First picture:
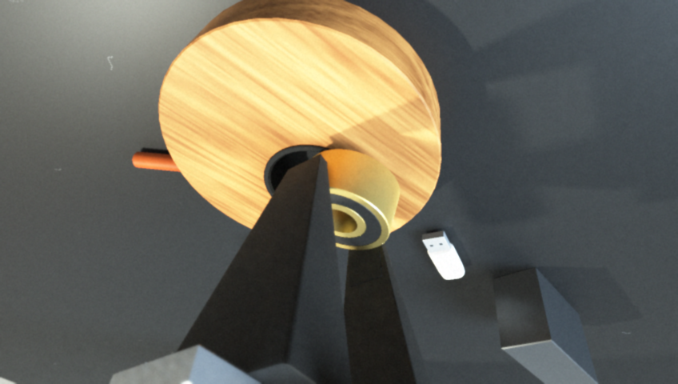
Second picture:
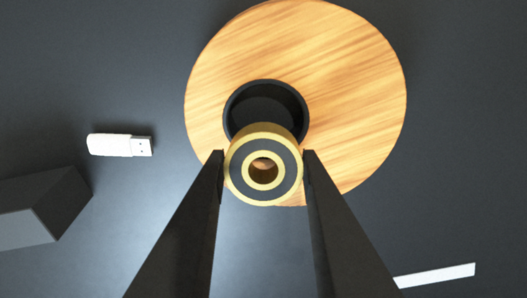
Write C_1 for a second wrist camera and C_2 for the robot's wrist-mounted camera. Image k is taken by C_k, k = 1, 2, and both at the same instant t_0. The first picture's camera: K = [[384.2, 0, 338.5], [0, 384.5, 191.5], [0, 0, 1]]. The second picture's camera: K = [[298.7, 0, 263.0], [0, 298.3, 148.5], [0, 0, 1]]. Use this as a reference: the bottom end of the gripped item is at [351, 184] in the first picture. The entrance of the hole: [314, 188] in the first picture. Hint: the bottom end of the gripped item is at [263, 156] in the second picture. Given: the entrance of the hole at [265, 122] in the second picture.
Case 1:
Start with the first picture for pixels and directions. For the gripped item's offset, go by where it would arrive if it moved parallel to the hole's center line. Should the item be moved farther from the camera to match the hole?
Yes

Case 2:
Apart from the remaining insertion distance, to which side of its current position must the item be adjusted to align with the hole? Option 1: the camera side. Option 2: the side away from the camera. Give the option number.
2

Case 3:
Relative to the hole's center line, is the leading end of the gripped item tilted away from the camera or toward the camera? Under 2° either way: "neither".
toward

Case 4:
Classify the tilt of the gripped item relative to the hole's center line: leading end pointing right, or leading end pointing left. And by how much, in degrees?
right, 7°

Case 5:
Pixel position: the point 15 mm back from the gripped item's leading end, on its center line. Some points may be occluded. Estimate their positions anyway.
[341, 213]

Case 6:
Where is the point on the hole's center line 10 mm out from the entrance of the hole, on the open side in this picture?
[309, 204]

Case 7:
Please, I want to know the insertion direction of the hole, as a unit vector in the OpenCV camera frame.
[0.16, -0.71, 0.69]

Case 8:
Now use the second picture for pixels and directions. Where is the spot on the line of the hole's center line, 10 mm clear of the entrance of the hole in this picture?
[266, 130]

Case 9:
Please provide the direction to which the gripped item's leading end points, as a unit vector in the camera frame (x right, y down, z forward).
[0.02, -0.34, 0.94]

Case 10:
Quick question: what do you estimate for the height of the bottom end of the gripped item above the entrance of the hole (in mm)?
3.9 mm

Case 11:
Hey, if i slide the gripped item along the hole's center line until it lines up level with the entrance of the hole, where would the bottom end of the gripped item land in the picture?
[263, 153]

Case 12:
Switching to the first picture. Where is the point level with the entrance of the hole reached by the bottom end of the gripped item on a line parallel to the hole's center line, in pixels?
[353, 177]
